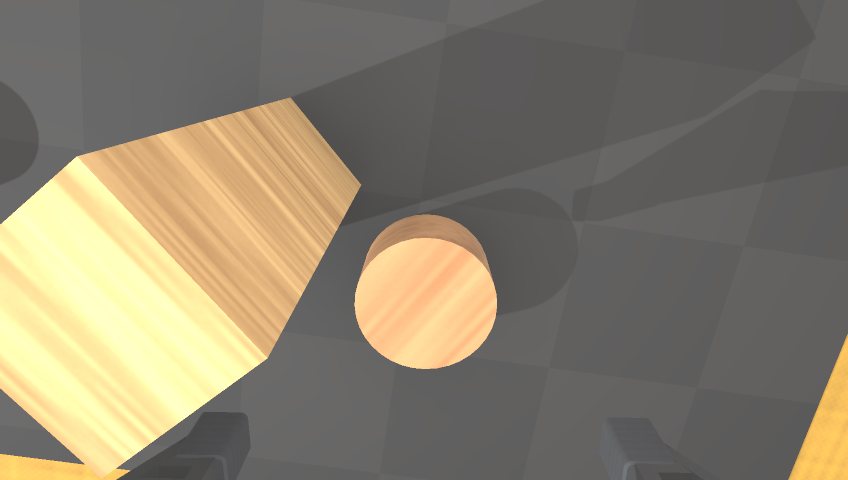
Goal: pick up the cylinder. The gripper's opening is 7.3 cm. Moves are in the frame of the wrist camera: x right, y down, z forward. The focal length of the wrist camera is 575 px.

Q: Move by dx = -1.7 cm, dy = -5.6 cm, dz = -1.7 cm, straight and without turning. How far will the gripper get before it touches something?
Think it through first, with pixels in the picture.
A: Path of the gripper's tip: [424, 433] to [329, 154]
Height above the table: 8.3 cm to 8.3 cm
After 1.0 cm, a finger hits the tall block at [100, 474].
Answer: About 1.0 cm

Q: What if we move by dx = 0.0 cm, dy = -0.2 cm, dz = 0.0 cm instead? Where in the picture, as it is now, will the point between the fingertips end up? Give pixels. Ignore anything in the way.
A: [424, 425]

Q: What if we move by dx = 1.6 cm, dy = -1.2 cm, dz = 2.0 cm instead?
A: [492, 358]

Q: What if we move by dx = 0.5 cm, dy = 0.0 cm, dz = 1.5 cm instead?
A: [444, 412]

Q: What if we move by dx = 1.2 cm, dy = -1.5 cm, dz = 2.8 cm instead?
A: [469, 337]

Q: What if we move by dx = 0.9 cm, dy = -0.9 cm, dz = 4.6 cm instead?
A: [455, 348]

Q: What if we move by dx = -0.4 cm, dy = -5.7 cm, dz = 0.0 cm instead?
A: [407, 162]

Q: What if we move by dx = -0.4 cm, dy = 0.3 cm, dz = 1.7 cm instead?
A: [406, 421]
